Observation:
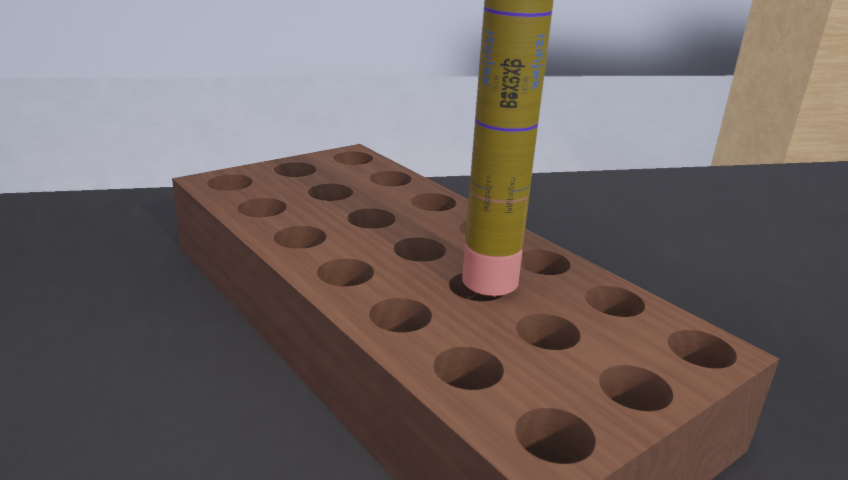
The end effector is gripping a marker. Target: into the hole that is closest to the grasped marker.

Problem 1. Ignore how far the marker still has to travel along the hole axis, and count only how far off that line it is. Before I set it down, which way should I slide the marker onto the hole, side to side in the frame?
Left
